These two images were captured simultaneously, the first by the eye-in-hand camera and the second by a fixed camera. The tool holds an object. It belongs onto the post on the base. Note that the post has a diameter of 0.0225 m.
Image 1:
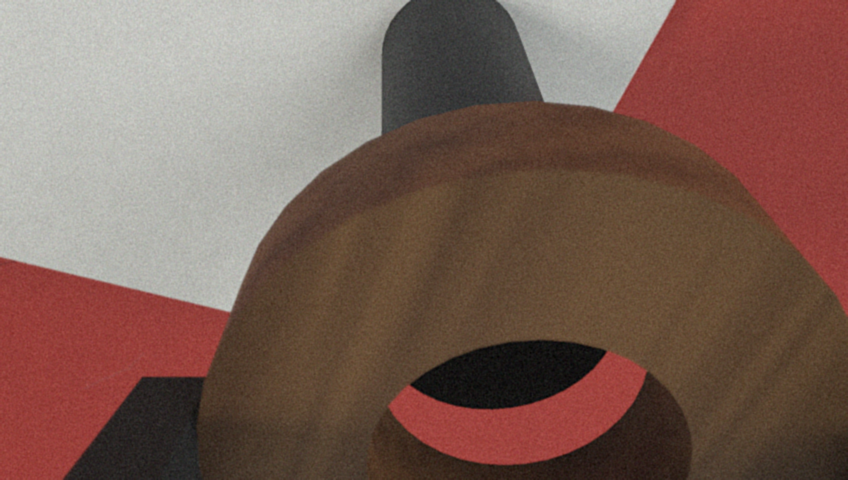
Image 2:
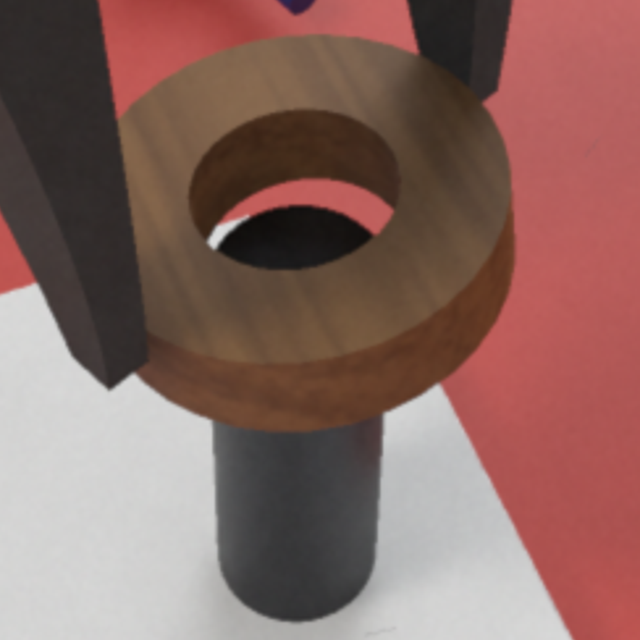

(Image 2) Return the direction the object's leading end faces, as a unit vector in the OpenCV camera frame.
[0.07, 0.74, 0.67]
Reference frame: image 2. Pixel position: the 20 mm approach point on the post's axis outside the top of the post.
[300, 175]
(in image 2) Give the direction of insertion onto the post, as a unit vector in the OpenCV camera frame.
[-0.04, 0.70, 0.71]
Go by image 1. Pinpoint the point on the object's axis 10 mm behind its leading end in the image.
[524, 445]
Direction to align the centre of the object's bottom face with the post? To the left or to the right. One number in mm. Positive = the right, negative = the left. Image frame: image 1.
0
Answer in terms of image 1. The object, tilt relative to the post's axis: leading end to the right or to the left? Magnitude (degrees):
1.1 degrees right
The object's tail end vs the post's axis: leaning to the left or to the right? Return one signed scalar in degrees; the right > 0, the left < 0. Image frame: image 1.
-1.1
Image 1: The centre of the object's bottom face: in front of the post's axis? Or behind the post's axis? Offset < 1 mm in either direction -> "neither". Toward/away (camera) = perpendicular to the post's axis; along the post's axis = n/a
neither
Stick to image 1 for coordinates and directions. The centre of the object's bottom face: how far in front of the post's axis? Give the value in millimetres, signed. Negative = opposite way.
-1
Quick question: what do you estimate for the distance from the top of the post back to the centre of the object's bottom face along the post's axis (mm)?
4
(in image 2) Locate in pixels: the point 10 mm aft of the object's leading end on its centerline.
[296, 201]
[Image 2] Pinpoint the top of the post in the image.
[299, 279]
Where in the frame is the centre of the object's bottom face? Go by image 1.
[511, 365]
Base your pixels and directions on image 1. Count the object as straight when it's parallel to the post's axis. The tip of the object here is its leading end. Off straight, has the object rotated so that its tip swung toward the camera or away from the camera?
Away from the camera
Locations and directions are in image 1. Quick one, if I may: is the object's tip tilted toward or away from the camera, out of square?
Away
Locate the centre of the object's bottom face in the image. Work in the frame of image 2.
[306, 257]
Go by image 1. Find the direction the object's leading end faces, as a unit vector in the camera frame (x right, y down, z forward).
[0.00, -0.49, 0.87]
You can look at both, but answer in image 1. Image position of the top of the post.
[499, 329]
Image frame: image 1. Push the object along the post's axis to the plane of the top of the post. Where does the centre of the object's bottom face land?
[505, 332]
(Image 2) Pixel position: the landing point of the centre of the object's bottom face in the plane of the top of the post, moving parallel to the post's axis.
[305, 278]
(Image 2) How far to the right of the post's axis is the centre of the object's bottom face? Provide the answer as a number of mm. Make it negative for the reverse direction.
1
